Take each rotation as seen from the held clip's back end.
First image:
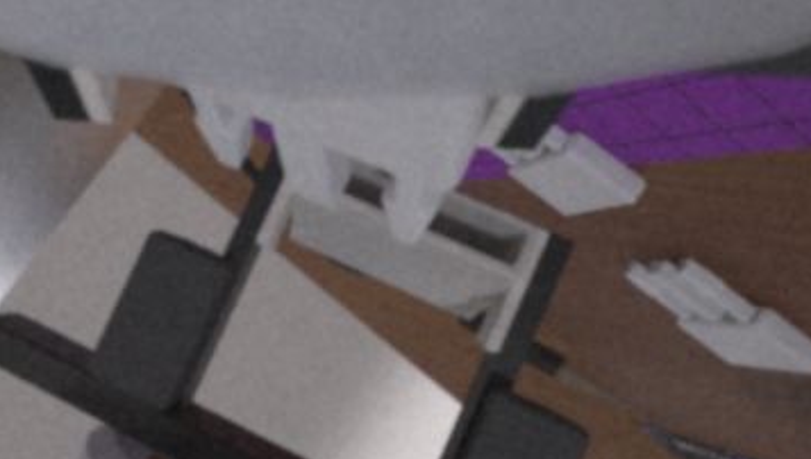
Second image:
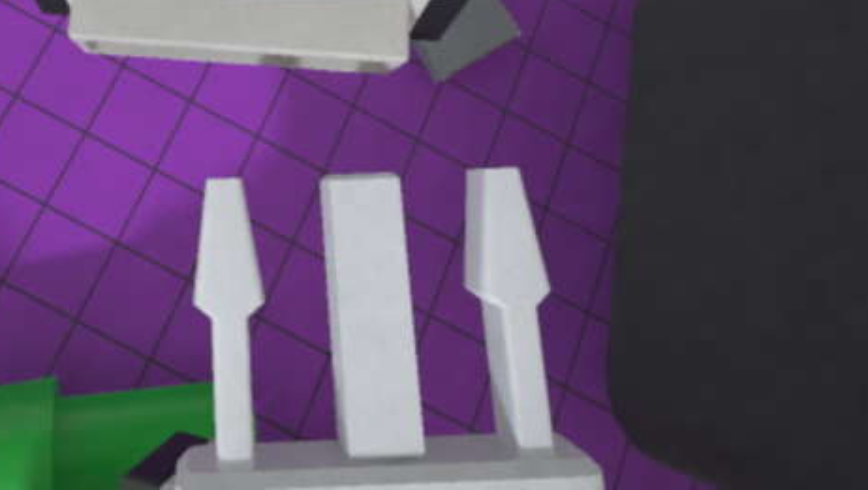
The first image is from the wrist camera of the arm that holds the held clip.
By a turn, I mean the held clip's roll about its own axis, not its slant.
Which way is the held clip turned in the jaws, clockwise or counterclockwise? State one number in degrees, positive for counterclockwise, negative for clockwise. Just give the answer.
-23
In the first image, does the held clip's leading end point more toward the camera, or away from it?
away
